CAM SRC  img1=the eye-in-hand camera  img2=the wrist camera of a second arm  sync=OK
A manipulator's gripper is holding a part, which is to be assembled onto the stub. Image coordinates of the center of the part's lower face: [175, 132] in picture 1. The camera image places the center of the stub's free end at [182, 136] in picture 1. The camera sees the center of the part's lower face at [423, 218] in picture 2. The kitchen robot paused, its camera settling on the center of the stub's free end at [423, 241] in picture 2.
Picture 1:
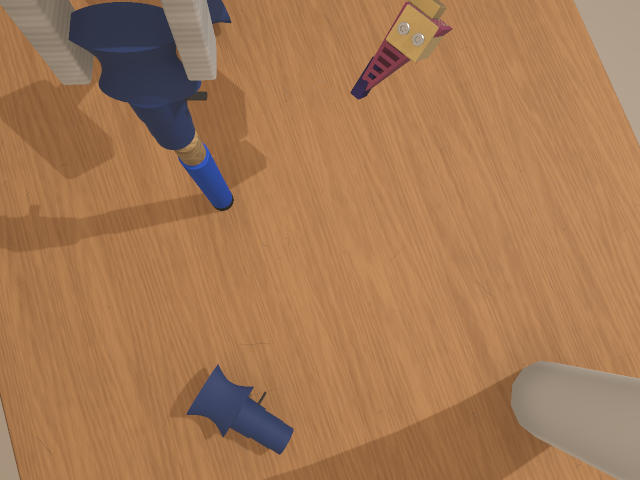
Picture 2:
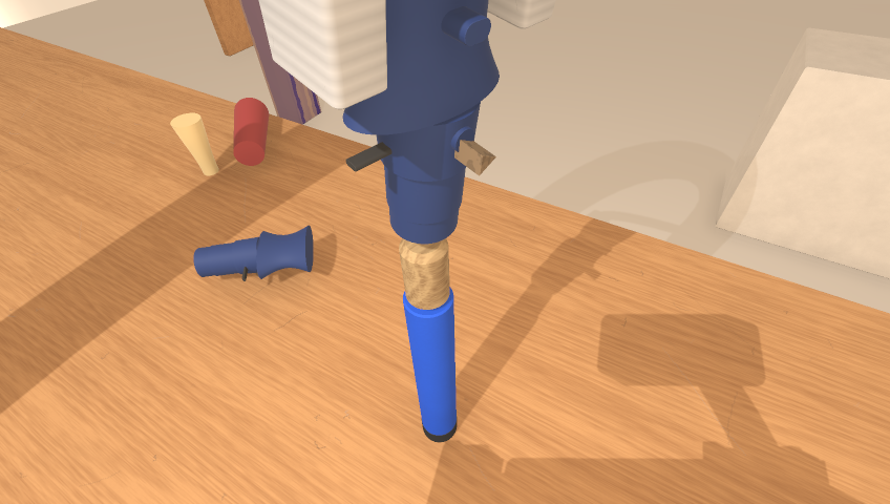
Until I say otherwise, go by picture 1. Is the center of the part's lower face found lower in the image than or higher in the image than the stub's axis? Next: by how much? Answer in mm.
0.8 mm lower
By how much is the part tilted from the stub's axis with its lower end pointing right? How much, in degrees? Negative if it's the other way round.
0
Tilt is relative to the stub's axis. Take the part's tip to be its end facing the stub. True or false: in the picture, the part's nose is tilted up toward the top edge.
False
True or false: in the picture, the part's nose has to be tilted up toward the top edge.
True
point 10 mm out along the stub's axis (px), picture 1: [176, 127]
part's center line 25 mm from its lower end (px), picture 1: [159, 100]
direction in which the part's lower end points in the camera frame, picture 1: [-0.06, 0.27, 0.96]
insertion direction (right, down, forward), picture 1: [-0.06, 0.15, 0.99]
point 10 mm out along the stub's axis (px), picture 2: [420, 213]
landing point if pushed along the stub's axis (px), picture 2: [425, 237]
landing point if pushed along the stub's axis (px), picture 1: [178, 138]
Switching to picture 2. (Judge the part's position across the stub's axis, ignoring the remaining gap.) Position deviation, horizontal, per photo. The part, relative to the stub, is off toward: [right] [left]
Right
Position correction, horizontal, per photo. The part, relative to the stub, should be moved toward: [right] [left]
Left
